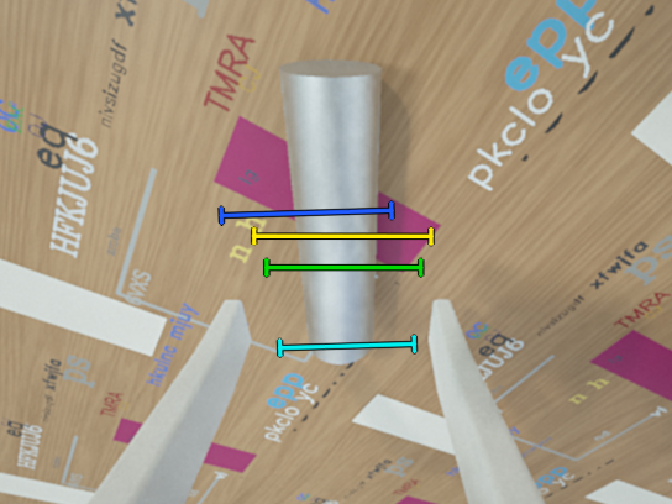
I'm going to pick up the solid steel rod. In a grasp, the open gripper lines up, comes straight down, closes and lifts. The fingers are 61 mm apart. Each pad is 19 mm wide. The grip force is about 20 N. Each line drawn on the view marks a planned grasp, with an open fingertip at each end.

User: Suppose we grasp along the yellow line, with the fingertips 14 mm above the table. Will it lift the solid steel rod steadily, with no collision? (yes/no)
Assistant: yes
